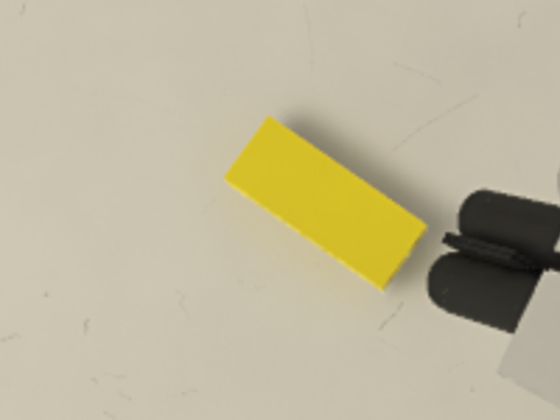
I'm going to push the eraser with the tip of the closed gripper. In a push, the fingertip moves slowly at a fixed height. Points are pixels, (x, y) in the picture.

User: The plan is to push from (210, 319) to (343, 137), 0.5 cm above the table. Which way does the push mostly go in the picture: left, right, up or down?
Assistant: up

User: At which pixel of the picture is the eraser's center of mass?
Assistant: (326, 204)

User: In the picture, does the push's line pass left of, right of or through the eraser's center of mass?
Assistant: Left of it

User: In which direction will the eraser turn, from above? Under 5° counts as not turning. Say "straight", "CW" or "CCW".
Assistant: CW
